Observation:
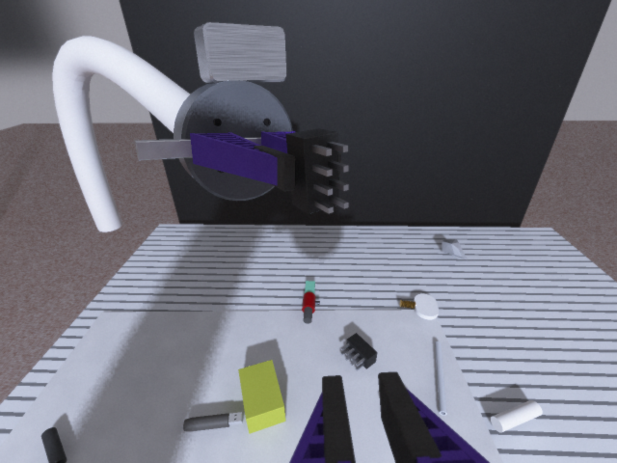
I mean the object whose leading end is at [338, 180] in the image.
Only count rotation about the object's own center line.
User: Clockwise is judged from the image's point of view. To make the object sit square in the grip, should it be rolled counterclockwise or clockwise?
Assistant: Clockwise
